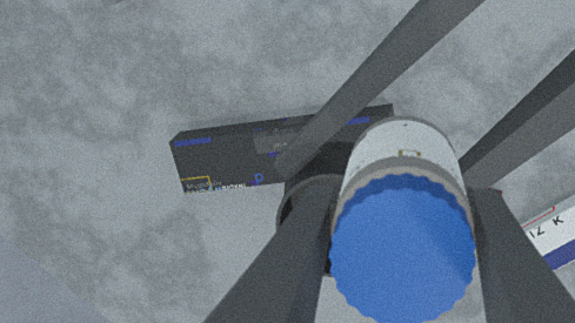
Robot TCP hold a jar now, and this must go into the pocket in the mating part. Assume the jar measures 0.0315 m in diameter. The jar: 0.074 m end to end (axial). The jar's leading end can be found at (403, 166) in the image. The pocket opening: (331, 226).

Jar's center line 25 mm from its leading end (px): (403, 190)
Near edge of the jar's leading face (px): (410, 121)
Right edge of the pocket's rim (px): (383, 233)
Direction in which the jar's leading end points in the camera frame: [-0.02, -0.23, 0.97]
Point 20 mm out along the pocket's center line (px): (325, 254)
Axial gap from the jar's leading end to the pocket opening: 0.0096 m
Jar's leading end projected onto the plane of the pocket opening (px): (403, 156)
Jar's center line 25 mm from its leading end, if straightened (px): (402, 197)

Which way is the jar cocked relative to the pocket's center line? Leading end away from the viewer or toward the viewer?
Away

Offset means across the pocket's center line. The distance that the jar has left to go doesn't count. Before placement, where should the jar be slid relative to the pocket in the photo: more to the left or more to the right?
It should be slid more to the left.

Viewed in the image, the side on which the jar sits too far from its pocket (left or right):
Right

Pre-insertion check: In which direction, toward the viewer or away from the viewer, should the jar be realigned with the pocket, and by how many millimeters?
Away from the viewer, 26.4 mm

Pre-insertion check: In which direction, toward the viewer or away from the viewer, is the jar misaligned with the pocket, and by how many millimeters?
Toward the viewer, 26.4 mm
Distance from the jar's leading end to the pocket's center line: 0.0325 m
